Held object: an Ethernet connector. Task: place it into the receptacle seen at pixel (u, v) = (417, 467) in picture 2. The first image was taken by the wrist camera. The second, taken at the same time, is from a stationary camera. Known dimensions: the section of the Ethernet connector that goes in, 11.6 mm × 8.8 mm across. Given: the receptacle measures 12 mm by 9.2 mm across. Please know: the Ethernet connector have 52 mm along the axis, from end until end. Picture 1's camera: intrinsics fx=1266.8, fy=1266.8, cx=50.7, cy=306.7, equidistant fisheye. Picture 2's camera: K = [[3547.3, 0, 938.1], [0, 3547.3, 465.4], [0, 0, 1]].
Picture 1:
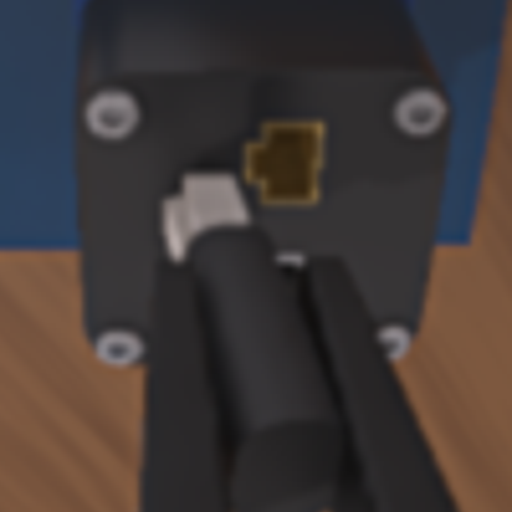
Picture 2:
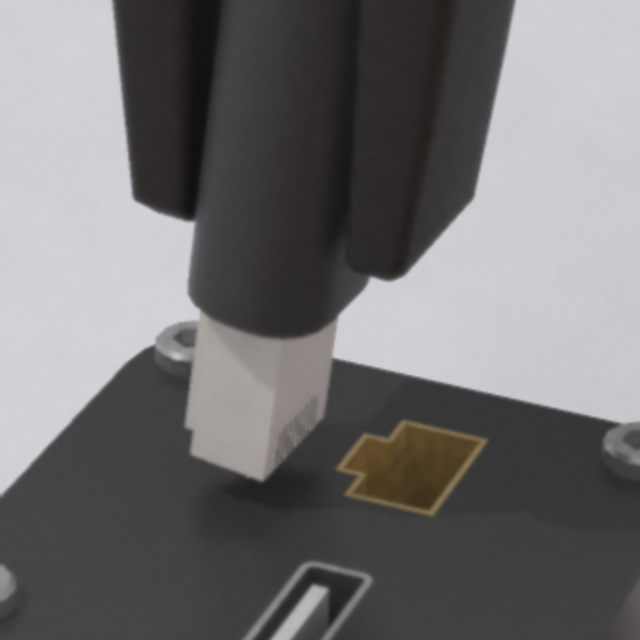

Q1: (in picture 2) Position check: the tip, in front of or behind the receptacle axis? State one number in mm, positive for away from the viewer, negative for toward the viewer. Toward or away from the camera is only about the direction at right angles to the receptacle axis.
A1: -0.6
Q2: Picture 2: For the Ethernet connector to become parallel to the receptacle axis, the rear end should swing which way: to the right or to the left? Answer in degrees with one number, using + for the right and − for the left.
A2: -7
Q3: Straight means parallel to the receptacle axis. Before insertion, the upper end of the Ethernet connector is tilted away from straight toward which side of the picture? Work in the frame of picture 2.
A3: Right
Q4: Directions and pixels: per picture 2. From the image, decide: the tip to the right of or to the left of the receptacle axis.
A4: Left
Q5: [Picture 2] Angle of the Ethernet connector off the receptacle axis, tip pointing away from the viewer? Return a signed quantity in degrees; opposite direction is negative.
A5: 2
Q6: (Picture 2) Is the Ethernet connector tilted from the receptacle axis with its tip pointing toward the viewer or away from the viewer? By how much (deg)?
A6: Away, 2 degrees
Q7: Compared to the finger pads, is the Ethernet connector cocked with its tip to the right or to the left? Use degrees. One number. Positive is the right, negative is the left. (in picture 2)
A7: -4
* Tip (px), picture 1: [205, 210]
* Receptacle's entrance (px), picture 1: [291, 162]
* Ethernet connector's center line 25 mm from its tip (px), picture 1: [240, 321]
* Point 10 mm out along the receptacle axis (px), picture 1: [299, 202]
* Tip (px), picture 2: [257, 437]
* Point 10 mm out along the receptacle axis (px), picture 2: [419, 367]
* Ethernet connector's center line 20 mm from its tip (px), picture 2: [286, 235]
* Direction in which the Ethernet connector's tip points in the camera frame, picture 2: [-0.22, 0.82, 0.54]
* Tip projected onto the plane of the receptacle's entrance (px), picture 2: [257, 470]
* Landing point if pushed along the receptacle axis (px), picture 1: [203, 197]
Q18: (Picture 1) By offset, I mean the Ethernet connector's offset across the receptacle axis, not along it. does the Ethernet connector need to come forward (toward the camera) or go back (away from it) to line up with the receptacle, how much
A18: forward, 3.6 mm
